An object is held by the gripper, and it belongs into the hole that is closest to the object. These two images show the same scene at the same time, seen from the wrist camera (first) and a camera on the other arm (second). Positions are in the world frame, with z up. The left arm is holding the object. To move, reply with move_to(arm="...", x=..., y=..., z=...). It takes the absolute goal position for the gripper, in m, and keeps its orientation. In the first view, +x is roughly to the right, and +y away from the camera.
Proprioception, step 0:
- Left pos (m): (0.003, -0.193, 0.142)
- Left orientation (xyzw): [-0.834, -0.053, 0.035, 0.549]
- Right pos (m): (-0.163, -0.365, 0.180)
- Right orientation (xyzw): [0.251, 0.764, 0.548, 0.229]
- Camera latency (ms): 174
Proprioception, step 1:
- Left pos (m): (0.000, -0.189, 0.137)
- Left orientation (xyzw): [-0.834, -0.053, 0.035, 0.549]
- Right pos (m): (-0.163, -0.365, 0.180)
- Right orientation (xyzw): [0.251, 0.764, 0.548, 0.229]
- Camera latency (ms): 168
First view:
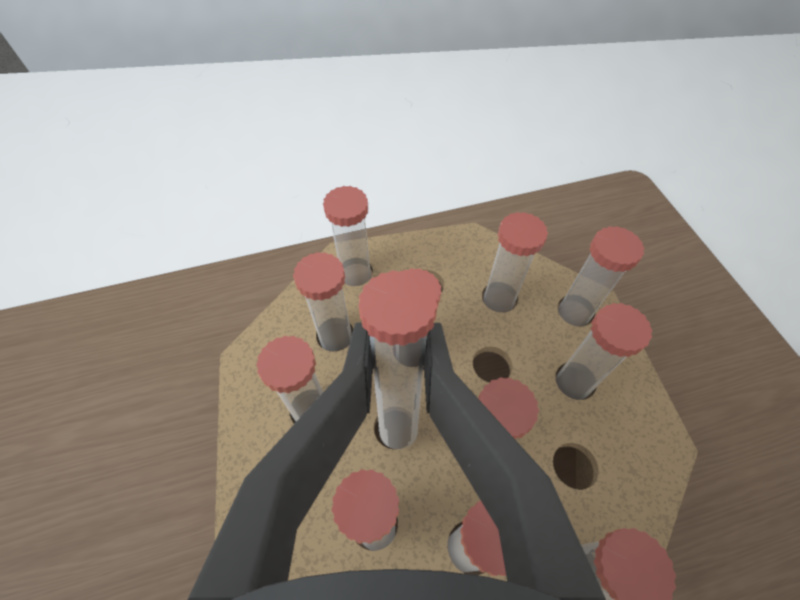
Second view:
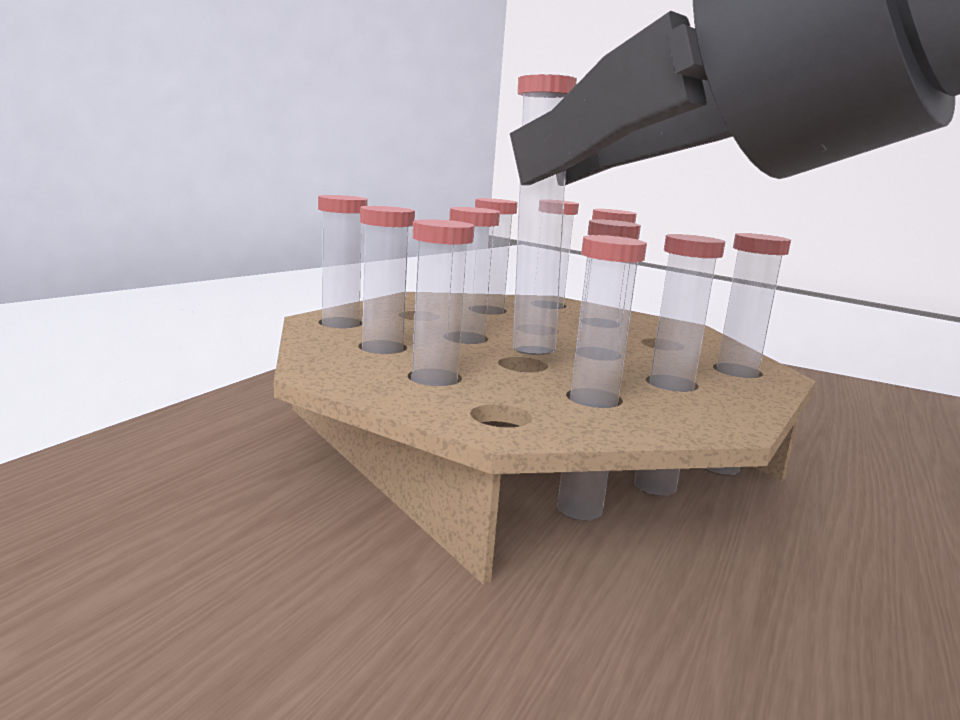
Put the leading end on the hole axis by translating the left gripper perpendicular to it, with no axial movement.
move_to(arm="left", x=-0.002, y=-0.185, z=0.137)

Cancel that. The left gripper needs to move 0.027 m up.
move_to(arm="left", x=0.000, y=-0.189, z=0.164)

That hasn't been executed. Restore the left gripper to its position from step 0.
move_to(arm="left", x=0.003, y=-0.193, z=0.142)

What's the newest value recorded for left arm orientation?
[-0.834, -0.053, 0.035, 0.549]
